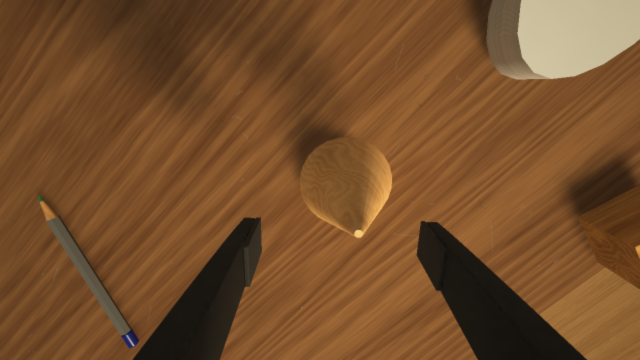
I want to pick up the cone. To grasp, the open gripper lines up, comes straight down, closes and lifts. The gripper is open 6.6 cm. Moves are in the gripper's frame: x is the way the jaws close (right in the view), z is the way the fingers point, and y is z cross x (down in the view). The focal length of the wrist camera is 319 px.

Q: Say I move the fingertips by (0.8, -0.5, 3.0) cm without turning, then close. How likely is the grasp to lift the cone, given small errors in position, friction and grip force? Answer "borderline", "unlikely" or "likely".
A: likely

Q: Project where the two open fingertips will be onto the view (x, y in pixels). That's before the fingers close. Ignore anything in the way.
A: (286, 198) and (417, 201)

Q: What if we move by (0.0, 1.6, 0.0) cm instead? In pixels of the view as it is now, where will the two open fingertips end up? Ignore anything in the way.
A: (262, 267) and (414, 271)
